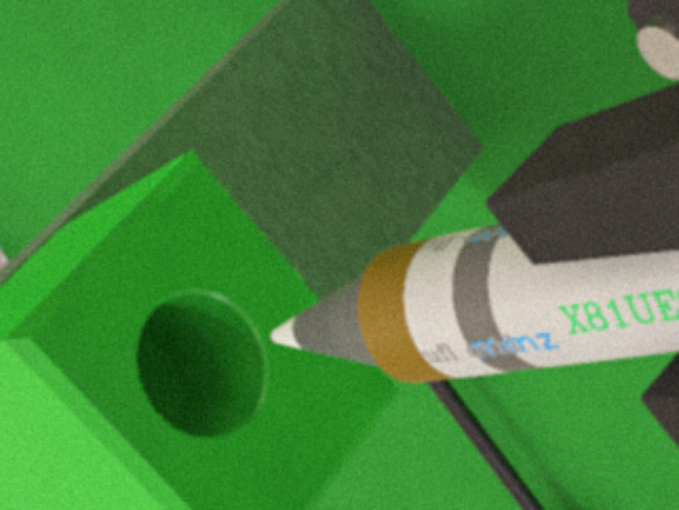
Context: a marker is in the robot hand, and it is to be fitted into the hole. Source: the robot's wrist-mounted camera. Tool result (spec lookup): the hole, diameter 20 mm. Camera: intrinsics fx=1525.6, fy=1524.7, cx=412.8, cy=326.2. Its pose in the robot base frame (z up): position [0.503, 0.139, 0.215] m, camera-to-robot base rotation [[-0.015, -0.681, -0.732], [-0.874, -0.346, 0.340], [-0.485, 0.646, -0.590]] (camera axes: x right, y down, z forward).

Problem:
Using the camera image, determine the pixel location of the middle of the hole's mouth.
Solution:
[204, 363]
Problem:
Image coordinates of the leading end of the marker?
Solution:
[276, 336]
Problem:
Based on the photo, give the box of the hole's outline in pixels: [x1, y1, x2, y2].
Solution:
[139, 292, 266, 435]
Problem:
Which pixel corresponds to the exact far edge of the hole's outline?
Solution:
[260, 342]
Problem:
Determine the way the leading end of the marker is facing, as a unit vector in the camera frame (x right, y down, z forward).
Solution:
[-0.70, 0.11, 0.70]
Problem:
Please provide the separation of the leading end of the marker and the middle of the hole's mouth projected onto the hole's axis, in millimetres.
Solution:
17.6 mm
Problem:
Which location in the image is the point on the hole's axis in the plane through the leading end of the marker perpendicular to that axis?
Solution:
[276, 335]
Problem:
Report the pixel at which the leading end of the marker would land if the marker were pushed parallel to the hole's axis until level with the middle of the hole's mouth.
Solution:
[204, 363]
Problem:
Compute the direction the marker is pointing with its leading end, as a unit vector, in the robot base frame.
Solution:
[-0.58, 0.82, 0.00]
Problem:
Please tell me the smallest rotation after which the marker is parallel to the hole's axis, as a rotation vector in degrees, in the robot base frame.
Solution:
[0, 0, 8]
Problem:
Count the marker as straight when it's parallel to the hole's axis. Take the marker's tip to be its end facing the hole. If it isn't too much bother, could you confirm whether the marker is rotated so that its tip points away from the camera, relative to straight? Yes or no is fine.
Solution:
No
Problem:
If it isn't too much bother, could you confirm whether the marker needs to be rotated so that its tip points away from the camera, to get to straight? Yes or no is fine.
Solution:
Yes
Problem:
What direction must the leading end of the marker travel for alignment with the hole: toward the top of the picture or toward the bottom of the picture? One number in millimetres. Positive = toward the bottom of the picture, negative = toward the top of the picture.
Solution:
0.0
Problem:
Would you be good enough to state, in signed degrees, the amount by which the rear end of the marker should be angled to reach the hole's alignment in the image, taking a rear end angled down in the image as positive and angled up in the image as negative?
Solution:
-8°
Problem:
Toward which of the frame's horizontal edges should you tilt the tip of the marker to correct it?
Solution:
Toward the bottom edge
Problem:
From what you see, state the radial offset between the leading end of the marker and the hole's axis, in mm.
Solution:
0.0 mm
